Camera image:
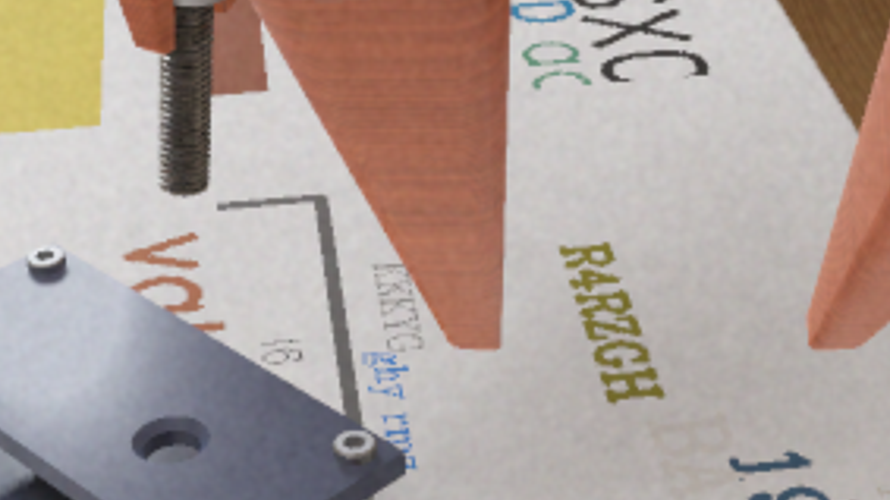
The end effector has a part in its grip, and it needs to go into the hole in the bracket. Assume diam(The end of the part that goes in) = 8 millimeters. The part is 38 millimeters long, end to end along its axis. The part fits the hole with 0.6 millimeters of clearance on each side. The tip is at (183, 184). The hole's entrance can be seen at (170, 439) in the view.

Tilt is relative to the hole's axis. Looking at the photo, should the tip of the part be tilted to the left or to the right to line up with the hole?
To the right.
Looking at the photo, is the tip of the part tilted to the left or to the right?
To the left.
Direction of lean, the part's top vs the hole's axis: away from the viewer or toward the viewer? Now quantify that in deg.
toward, 2°
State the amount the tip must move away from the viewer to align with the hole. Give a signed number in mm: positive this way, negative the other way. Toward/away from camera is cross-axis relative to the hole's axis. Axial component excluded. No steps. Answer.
-11
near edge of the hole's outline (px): (173, 456)
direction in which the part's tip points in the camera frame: [-0.11, 0.78, 0.62]
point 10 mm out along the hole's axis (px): (163, 388)
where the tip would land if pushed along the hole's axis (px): (211, 392)
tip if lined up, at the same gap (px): (138, 229)
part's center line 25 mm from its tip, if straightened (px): (162, 32)
